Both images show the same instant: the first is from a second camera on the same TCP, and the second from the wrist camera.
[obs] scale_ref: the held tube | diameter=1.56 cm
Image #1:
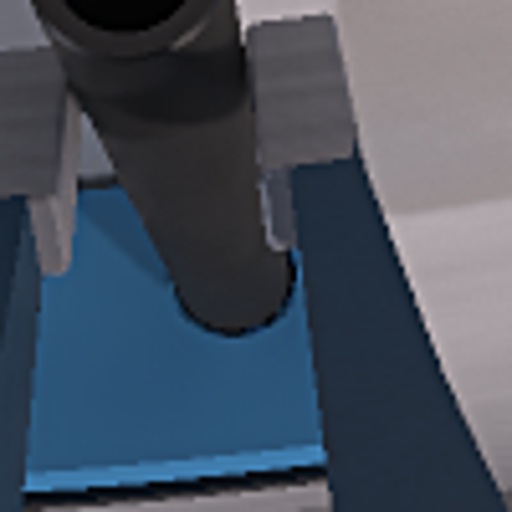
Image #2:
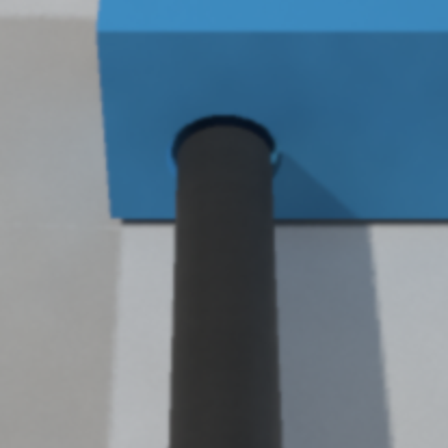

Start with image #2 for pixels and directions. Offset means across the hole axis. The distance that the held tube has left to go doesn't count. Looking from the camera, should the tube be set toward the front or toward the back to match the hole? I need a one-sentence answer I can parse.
It should be set toward the back.
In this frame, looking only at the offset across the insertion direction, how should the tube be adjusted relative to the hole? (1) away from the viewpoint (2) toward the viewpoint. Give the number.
1
